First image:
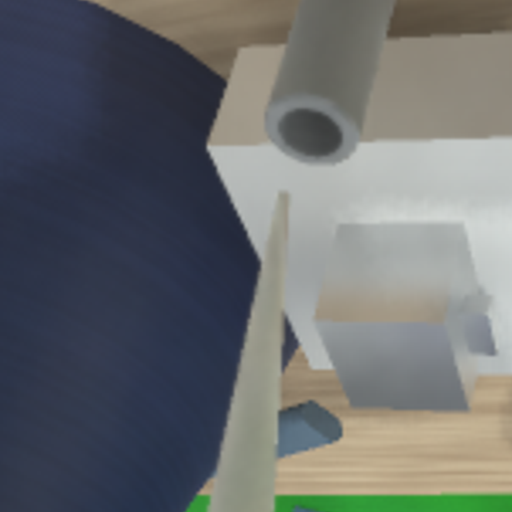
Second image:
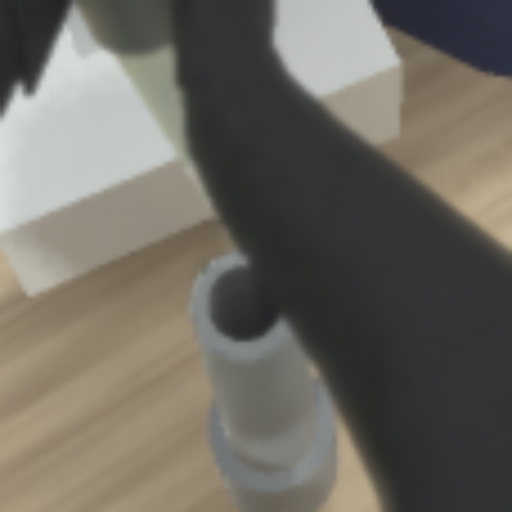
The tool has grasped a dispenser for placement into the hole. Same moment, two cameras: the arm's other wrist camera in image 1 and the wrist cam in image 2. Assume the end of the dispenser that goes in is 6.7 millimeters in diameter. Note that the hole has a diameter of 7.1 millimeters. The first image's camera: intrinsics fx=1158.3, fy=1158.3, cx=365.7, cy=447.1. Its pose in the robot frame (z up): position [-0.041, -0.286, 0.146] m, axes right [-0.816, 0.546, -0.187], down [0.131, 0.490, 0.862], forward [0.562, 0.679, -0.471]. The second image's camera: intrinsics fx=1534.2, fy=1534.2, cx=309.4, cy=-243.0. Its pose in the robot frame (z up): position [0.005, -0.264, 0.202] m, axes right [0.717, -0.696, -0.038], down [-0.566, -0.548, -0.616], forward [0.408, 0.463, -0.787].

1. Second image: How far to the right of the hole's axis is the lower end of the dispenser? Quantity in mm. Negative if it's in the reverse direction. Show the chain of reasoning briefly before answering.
Tip at (250, 258), hole at (245, 302)
Gap along the axis ≈ 8.1 mm
Pushed straight in, it lands at (256, 289)
Its miss has a component of 13.6 px to the right
Scale that way ≈ 10.76 px/mm
Offset = 13.6 / 10.76 = 1.3 mm
Final answer: 1.3
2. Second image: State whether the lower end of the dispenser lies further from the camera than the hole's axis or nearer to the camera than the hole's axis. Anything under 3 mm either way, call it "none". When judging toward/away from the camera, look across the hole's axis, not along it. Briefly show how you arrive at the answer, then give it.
The second image: tip at (250, 258), hole at (245, 302)
The first image: tip at (283, 194), hole at (310, 133)
Let g be the gap along the axis, d the offset away from the second image's camera, and s the offset to the right in the second image
s ≈ 1.3 mm
In the second image it looks 3.5 mm out along the axis: 0.33 g + 0.95 d - 0.01 s = 3.5
In the first image it looks 6.8 mm out along the axis: 0.74 g + 0.65 d + 0.18 s = 6.8
Solving: g = 8.1 mm, d = 0.9 mm
Final answer: none
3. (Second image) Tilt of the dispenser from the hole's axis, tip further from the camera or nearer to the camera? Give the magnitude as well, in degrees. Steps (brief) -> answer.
Tip at (250, 258)
30 mm back along its center line: (176, 87)
If it were straight, that would be at (223, 113)
The difference has a component of 37.2 px further from the camera
At about 12.25 px/mm, that's 37.2 / 12.25 = 3.0 mm
Its tail end leans asin(3.0 / 30) = 6° that way, so its tip points nearer to the camera
Final answer: 6° nearer
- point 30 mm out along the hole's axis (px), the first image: (244, 363)
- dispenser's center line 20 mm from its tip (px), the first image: (261, 363)
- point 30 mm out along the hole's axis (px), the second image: (217, 172)
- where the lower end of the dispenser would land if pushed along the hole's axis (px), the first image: (299, 138)
